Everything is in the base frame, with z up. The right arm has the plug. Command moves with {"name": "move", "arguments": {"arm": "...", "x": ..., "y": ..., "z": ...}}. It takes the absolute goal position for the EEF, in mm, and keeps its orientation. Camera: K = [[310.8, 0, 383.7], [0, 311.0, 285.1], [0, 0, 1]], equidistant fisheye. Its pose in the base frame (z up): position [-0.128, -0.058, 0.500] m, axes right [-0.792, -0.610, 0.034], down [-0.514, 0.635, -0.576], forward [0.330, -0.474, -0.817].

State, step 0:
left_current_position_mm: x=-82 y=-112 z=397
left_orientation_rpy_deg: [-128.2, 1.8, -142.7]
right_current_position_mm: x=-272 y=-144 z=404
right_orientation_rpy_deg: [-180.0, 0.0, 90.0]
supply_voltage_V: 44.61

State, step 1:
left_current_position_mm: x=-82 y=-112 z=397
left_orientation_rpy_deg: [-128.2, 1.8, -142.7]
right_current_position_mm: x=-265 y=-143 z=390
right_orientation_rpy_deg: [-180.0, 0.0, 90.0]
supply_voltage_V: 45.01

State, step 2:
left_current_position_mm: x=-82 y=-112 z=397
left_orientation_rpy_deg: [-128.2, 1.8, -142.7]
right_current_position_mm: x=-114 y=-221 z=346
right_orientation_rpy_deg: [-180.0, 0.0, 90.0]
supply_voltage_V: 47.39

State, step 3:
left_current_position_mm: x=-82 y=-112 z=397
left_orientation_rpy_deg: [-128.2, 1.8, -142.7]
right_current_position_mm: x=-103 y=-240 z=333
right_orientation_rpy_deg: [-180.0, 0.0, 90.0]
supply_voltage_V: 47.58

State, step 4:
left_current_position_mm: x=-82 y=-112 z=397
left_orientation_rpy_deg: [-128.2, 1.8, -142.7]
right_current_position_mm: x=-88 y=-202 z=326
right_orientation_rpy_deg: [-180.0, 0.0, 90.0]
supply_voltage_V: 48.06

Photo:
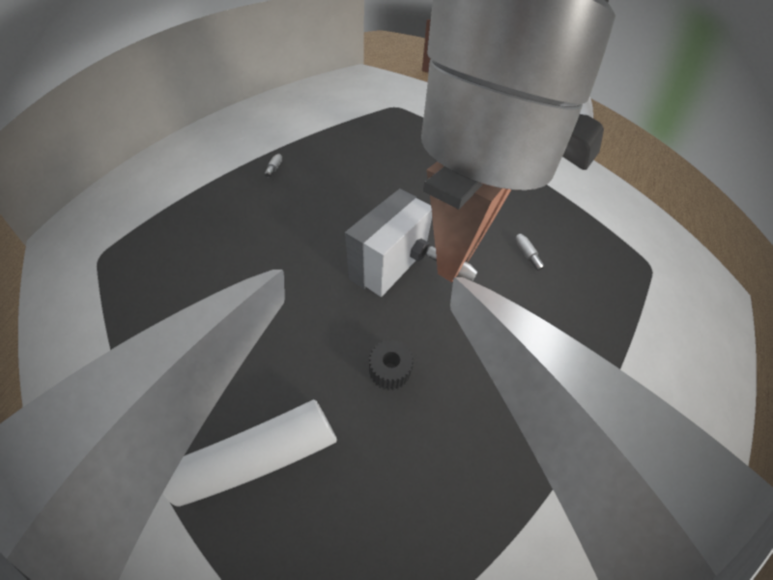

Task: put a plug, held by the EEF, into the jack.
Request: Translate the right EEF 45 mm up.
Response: {"name": "move", "arguments": {"arm": "right", "x": -88, "y": -202, "z": 371}}
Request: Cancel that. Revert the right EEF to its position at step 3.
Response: {"name": "move", "arguments": {"arm": "right", "x": -103, "y": -240, "z": 333}}
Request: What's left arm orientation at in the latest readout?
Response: [-128.2, 1.8, -142.7]
